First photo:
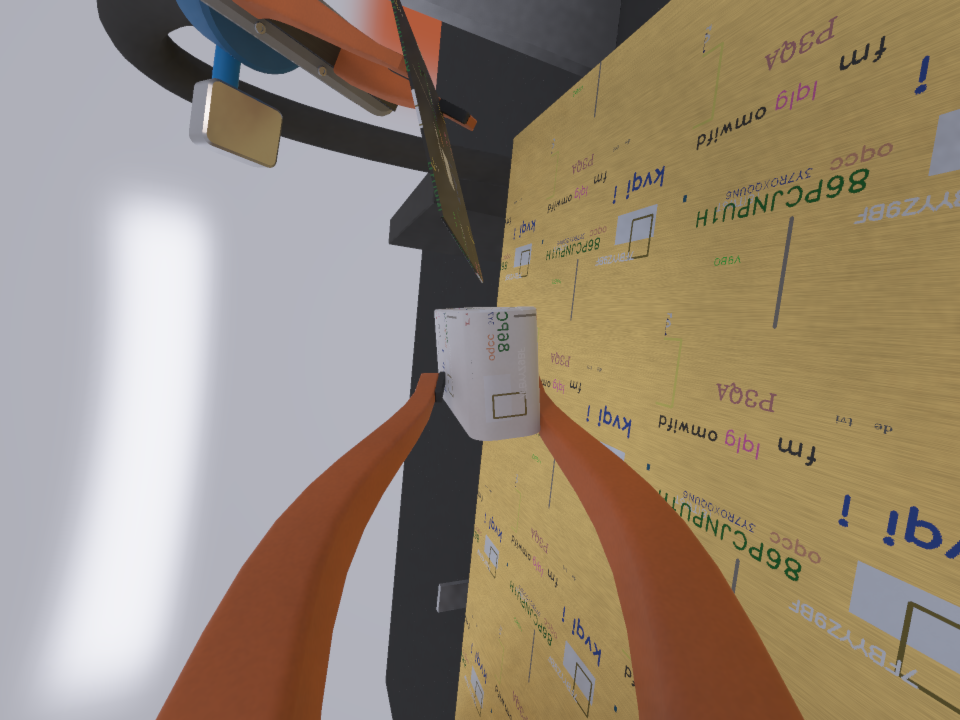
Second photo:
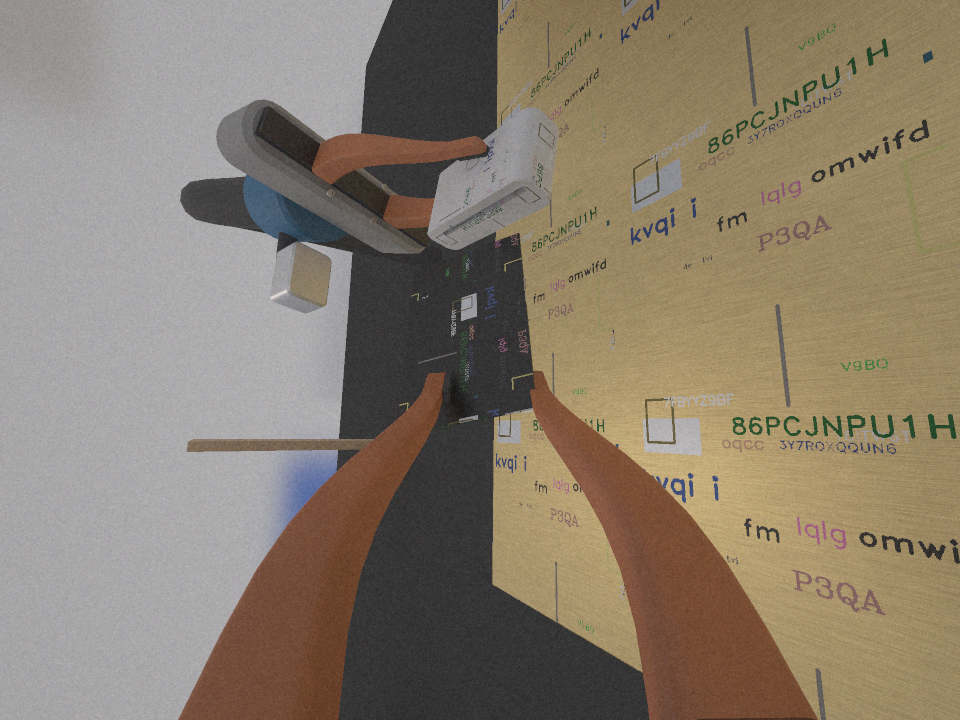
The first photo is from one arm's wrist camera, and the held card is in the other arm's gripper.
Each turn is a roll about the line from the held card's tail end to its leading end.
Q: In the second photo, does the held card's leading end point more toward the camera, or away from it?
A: away
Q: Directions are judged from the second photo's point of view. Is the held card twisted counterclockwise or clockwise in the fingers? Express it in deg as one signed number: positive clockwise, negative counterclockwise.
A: -23
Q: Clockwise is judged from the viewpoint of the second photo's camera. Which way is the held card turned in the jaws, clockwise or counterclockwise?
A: counterclockwise
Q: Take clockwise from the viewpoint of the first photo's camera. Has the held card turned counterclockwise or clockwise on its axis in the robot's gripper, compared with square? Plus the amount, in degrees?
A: 23° clockwise
